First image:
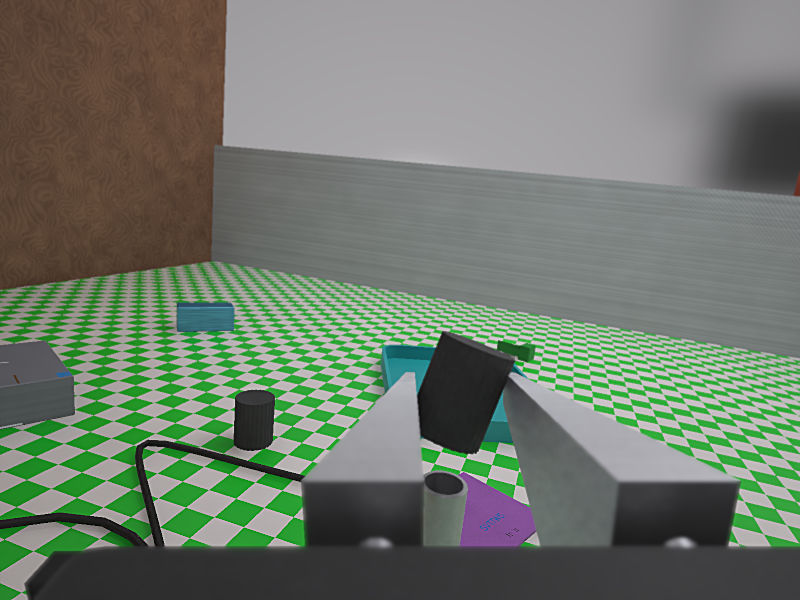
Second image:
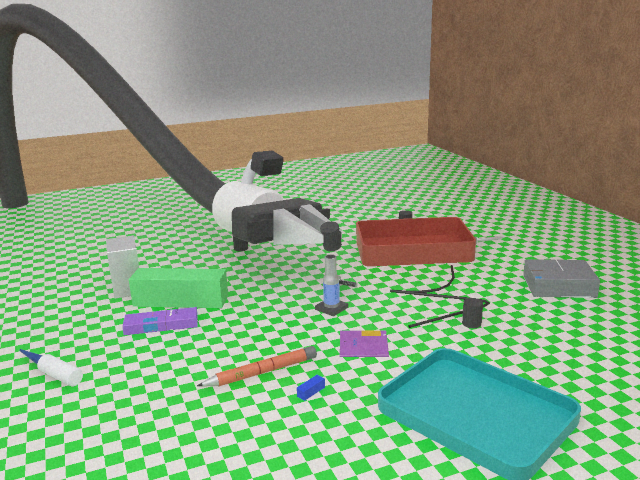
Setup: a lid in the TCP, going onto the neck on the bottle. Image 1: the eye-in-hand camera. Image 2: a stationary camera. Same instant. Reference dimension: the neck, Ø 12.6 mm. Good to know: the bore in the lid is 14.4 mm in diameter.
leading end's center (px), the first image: (442, 435)
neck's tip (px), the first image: (443, 483)
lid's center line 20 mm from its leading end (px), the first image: (471, 363)
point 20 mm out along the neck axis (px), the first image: (453, 411)
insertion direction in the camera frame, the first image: [-0.11, 0.97, 0.21]
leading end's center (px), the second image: (332, 245)
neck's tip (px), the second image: (330, 256)
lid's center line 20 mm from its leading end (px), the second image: (330, 230)
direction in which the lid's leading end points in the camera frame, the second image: [0.14, 0.78, 0.61]
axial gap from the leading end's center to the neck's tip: 12.5 mm
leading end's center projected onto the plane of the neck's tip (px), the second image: (332, 256)
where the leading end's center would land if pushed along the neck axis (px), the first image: (436, 479)
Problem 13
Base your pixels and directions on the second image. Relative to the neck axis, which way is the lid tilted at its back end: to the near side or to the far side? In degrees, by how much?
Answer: near side, 16°
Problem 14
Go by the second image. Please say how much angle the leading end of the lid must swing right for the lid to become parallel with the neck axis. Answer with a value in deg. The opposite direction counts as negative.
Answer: -6
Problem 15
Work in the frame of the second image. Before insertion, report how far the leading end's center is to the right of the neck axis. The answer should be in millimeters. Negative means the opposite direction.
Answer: 2.4
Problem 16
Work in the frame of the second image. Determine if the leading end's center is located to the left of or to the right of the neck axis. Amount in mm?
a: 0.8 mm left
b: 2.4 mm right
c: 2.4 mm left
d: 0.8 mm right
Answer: b
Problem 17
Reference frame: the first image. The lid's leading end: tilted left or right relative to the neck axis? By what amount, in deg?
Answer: left, 14°
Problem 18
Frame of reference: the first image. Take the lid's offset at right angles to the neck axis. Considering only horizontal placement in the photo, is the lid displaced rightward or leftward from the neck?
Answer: It's displaced leftward.
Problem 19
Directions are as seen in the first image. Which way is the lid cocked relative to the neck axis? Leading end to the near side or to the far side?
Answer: near side
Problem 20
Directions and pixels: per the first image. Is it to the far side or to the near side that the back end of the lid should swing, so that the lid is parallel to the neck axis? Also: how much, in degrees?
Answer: near side, 10°
